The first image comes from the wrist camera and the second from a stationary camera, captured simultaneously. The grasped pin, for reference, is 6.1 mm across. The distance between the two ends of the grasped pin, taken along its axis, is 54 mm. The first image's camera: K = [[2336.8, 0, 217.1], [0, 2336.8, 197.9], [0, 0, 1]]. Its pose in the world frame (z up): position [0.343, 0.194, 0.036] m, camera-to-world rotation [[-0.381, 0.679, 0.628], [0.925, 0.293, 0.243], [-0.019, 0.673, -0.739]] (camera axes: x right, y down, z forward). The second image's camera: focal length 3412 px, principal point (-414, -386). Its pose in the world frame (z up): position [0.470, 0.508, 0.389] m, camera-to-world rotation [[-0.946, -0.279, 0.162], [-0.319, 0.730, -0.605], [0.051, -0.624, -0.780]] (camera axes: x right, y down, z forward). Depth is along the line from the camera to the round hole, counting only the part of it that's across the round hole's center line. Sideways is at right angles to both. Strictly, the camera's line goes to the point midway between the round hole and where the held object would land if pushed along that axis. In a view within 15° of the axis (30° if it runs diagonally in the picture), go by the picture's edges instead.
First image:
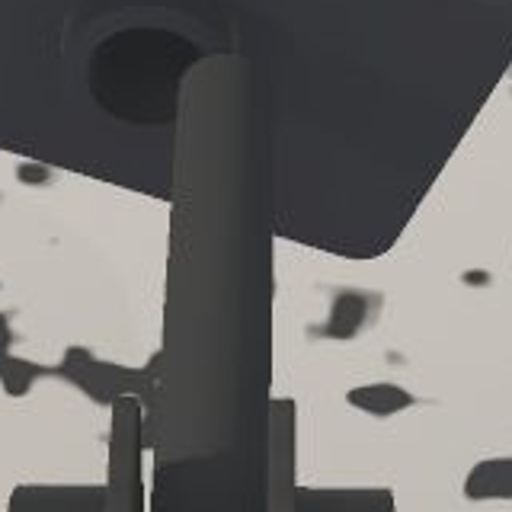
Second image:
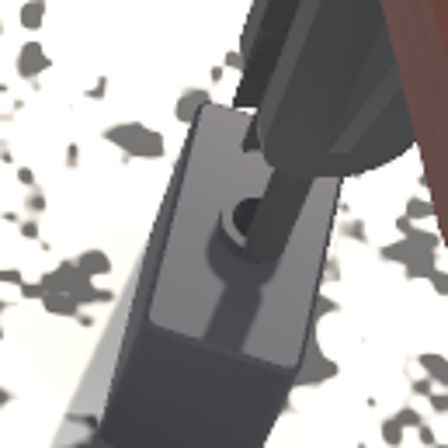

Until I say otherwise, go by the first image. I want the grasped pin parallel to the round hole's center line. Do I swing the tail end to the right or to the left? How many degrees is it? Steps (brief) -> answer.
Tip at (228, 83)
30 mm back along its center line: (212, 446)
If it were straight, that would be at (219, 448)
The difference has a component of 6.9 px to the left
At about 19.09 px/mm, that's 6.9 / 19.09 = 0.4 mm
Its tail end leans asin(0.4 / 30) = 1° that way, so its tip points to the right
Answer: 1° right
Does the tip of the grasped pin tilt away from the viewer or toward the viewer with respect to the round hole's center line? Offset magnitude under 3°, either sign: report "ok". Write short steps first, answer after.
Tip at (228, 83)
30 mm back along its center line: (212, 446)
If it were straight, that would be at (219, 448)
The difference has a component of 1.8 px toward the viewer
At about 12.75 px/mm, that's 1.8 / 12.75 = 0.1 mm
Its tail end leans asin(0.1 / 30) = 0° that way
Answer: ok
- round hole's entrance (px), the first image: (148, 77)
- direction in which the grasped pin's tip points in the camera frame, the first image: [0.03, -0.67, 0.74]
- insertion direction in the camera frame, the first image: [0.02, -0.67, 0.74]
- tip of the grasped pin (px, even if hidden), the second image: (263, 247)
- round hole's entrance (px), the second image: (257, 219)
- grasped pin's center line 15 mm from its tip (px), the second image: (283, 198)
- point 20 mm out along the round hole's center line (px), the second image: (284, 155)
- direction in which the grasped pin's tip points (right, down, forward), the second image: [-0.06, 0.63, 0.77]
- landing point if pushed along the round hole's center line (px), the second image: (262, 248)
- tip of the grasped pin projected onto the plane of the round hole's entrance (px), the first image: (228, 79)
